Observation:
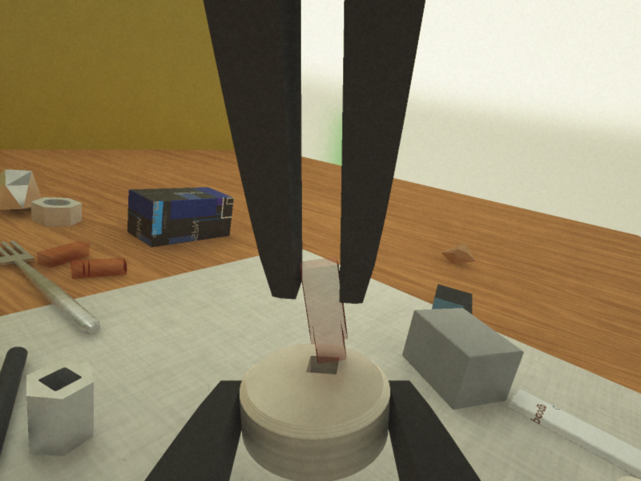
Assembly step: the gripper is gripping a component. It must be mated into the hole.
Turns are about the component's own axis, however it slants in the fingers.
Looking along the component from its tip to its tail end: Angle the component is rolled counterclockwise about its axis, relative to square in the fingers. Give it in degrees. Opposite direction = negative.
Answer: -11

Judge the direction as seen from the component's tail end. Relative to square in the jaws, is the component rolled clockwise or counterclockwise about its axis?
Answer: Counterclockwise
